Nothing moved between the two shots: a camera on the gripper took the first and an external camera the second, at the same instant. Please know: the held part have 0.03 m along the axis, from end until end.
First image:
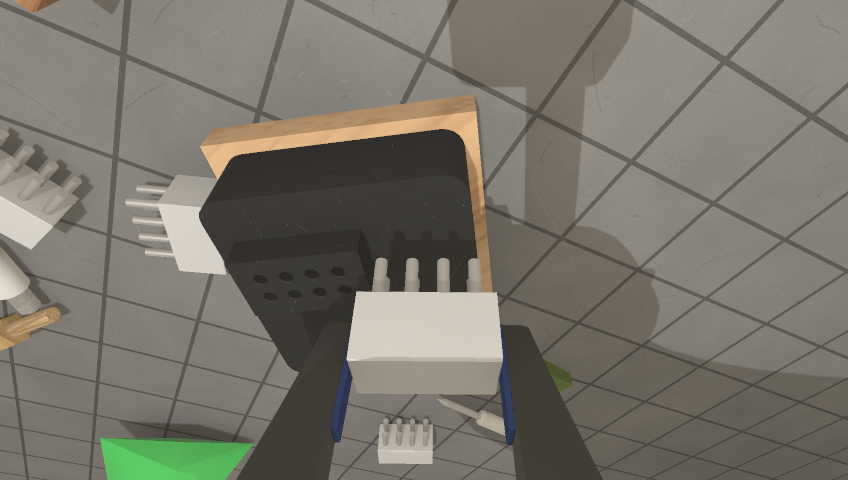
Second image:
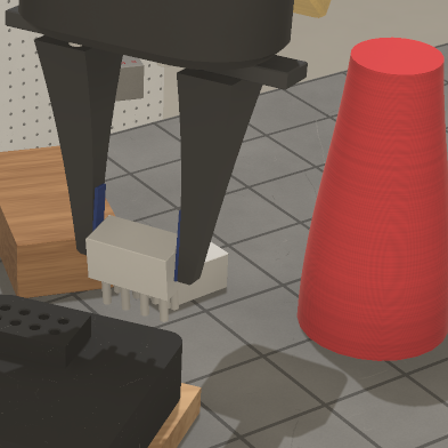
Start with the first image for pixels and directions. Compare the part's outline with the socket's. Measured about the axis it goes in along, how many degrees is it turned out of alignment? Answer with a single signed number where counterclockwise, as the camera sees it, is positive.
-8 degrees
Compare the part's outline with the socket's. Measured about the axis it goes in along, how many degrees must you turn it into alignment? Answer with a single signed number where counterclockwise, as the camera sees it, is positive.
+8 degrees
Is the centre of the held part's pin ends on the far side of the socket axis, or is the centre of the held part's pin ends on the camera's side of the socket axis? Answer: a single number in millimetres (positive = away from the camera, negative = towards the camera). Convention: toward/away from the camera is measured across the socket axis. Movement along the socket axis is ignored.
-24
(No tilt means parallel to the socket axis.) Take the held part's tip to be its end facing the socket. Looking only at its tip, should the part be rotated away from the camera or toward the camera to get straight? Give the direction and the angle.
Away from the camera, 6°
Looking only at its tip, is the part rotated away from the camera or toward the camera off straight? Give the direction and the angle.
Toward the camera, 6°
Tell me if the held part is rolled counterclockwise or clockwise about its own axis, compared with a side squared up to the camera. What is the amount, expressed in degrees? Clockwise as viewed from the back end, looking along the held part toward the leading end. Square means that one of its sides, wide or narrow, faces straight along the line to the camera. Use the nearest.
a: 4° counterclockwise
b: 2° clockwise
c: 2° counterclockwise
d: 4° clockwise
c
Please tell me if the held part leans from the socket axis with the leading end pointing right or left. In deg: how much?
1° left
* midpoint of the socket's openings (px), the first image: (303, 285)
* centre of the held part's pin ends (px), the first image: (428, 271)
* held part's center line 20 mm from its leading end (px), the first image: (426, 338)
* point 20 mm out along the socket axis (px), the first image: (287, 339)
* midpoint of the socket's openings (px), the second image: (29, 319)
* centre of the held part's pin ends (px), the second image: (140, 304)
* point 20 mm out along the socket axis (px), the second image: (28, 272)
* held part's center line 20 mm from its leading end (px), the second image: (138, 260)
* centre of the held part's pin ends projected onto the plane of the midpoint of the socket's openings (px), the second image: (140, 327)
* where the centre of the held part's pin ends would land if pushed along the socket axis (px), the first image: (428, 245)
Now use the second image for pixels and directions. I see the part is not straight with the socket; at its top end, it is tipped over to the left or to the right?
It is tipped to the left.
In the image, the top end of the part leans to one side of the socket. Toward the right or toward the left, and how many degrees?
Toward the left, 4°
